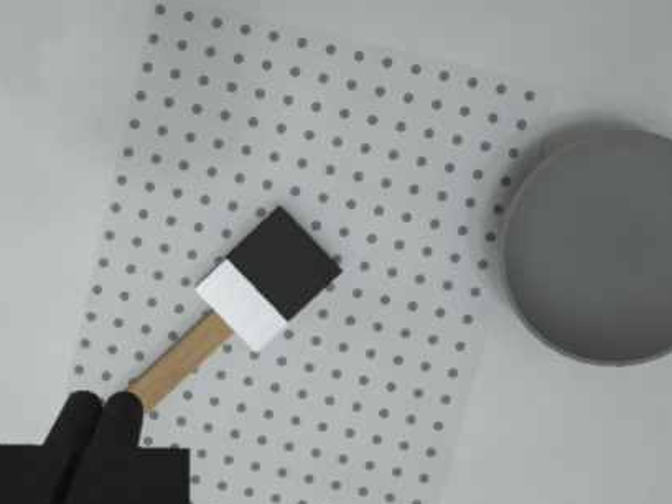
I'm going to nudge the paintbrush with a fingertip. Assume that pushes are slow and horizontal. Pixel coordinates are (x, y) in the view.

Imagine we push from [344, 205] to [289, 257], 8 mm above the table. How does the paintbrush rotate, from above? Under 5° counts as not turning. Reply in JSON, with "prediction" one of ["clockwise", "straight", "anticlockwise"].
{"prediction": "straight"}
